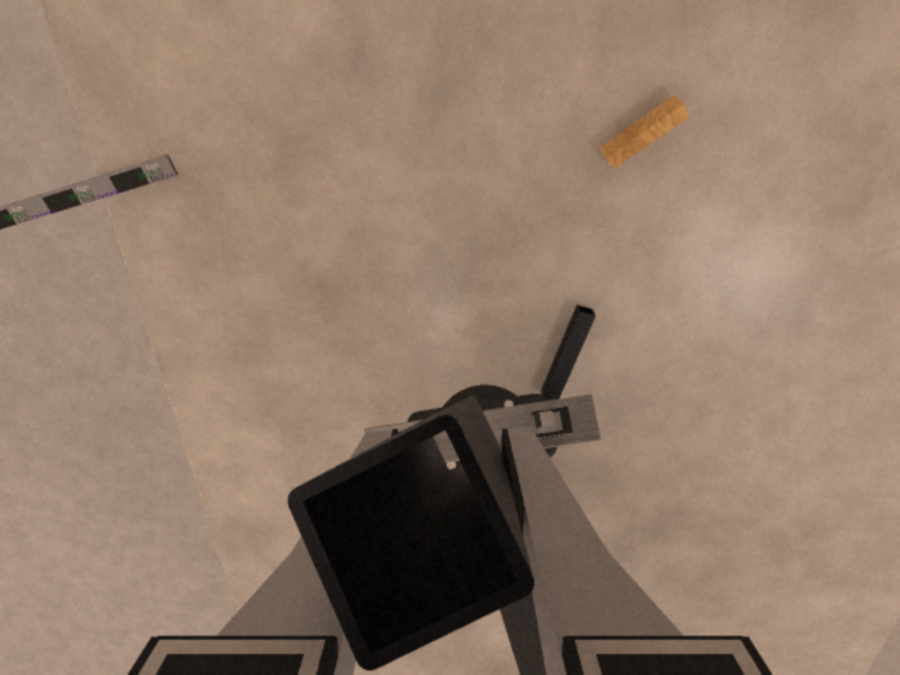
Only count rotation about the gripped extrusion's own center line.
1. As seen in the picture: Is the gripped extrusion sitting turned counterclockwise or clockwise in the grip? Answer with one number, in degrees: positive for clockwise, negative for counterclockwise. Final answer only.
-26
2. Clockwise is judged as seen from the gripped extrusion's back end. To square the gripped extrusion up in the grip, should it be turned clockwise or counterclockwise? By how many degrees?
clockwise, 26°
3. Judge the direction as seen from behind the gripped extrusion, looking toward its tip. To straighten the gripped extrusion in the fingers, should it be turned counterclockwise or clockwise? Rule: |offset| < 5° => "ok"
clockwise
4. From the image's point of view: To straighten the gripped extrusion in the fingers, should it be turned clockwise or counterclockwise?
clockwise
